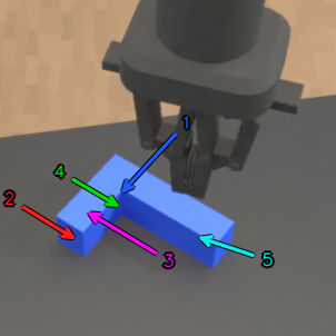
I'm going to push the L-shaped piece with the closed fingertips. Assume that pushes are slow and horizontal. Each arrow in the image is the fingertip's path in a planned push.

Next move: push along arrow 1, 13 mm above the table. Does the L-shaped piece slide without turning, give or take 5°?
No
